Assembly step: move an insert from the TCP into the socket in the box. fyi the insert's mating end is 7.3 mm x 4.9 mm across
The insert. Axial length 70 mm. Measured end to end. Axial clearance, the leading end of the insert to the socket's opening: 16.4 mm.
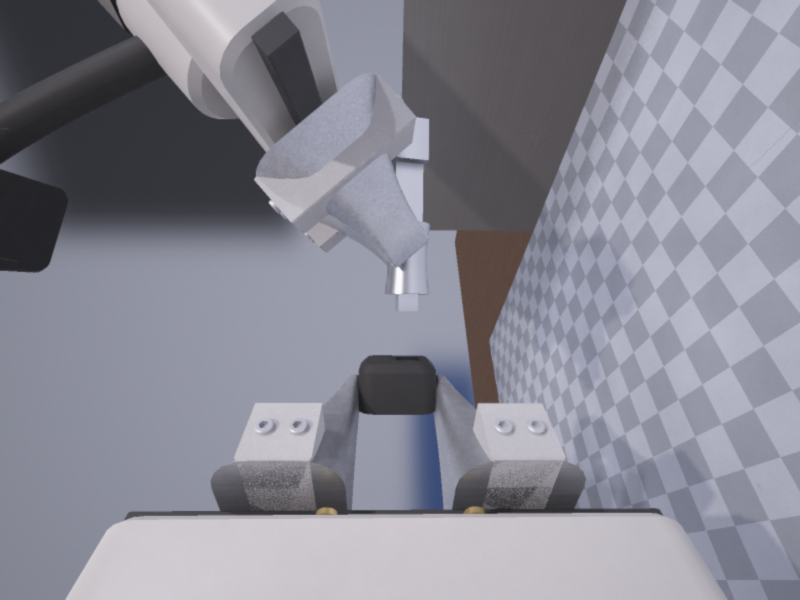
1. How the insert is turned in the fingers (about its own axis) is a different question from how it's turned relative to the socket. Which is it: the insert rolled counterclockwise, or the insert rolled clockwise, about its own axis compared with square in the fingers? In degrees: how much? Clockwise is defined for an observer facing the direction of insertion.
12 deg counterclockwise
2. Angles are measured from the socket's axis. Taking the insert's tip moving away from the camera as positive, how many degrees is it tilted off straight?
-4°
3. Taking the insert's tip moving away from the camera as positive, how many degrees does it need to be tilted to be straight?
4°
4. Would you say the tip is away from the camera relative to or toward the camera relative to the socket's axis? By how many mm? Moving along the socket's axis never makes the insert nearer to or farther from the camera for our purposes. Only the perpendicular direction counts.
5.5 mm away
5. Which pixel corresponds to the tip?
[406, 311]
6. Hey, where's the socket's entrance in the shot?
[407, 358]
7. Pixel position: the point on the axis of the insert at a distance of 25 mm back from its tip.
[407, 244]
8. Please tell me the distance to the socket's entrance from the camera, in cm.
14.0 cm
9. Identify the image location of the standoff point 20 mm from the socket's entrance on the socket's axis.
[408, 302]
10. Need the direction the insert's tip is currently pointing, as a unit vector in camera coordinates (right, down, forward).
[-0.01, 1.00, -0.02]
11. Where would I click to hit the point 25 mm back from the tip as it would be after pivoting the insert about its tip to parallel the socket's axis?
[407, 243]
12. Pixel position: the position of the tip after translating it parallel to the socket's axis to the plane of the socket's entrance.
[405, 355]
